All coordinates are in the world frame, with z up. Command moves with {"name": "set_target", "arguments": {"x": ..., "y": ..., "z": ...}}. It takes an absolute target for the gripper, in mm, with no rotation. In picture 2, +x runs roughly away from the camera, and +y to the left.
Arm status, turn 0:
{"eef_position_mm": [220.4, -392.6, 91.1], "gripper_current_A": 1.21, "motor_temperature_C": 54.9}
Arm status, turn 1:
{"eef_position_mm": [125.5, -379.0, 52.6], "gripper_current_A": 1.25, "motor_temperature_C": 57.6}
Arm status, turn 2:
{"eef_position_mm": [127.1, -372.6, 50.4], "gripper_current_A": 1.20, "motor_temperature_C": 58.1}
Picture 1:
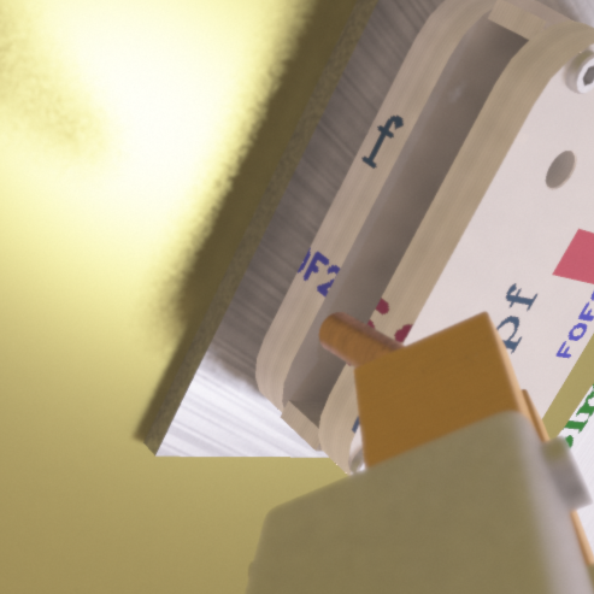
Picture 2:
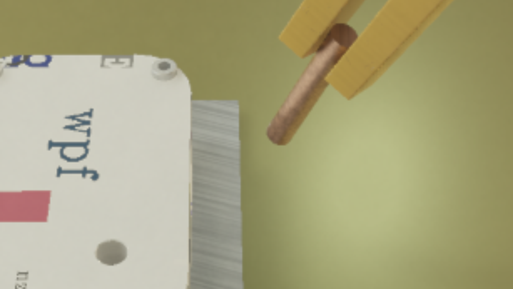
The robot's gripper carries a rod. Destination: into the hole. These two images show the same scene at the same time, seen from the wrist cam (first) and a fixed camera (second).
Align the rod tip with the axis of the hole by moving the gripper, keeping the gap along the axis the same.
{"name": "set_target", "arguments": {"x": 97.2, "y": -345.0, "z": 50.4}}

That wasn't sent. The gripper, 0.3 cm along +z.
{"name": "set_target", "arguments": {"x": 127.1, "y": -372.6, "z": 53.4}}

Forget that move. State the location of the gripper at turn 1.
[125.5, -379.0, 52.6]

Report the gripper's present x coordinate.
127.1
